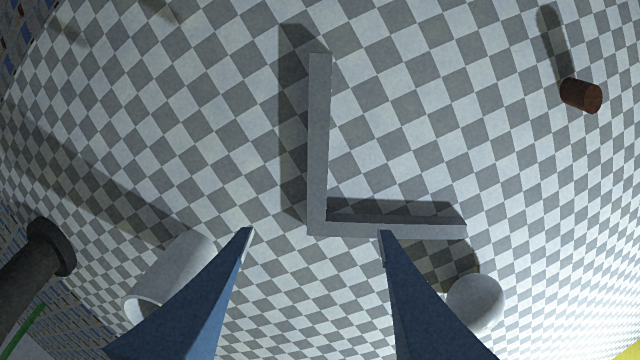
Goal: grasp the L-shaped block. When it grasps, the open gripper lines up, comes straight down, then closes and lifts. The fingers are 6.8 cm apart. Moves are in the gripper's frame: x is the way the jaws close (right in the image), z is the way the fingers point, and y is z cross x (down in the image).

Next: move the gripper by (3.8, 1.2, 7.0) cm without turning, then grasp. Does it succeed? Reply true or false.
false

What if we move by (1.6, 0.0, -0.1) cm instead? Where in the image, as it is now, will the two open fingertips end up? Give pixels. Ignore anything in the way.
(281, 231) and (405, 232)

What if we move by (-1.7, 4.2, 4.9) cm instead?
(254, 236) and (342, 239)

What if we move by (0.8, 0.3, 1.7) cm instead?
(274, 218) and (386, 219)

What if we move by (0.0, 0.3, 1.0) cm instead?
(258, 224) and (374, 225)

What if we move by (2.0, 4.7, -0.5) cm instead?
(293, 295) and (400, 295)

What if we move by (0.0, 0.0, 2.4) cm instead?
(263, 207) and (372, 209)

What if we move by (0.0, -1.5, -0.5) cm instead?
(248, 211) and (381, 213)

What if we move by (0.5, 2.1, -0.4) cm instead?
(265, 263) and (383, 265)
